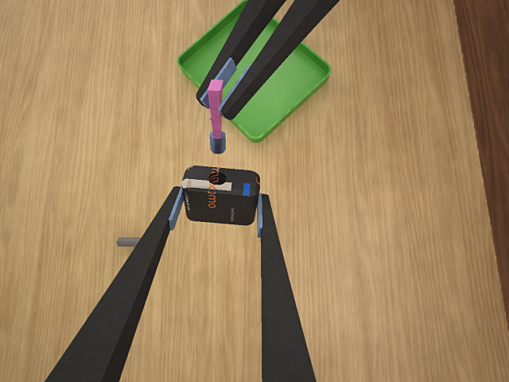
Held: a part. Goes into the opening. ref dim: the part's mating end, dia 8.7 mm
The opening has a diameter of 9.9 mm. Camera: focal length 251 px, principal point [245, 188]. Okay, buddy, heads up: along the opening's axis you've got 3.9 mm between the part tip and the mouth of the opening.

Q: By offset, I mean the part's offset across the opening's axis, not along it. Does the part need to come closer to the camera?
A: Yes.
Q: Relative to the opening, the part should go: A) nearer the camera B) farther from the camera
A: A
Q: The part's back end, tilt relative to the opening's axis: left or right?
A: left
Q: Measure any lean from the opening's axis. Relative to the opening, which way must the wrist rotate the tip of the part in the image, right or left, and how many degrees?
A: Left, 2 degrees
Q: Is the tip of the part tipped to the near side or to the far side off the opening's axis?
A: near side
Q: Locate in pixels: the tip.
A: [218, 150]
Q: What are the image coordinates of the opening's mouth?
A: [217, 178]
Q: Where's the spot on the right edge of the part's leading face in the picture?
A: [224, 150]
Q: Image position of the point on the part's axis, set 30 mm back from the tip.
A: [216, 98]
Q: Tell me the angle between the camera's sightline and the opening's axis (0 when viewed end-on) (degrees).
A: 45 deg
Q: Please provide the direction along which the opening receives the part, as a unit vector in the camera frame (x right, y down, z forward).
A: [-0.08, 0.68, 0.73]
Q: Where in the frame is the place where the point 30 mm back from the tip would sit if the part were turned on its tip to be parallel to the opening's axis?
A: [218, 100]
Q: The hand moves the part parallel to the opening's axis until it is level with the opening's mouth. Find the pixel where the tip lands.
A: [218, 155]
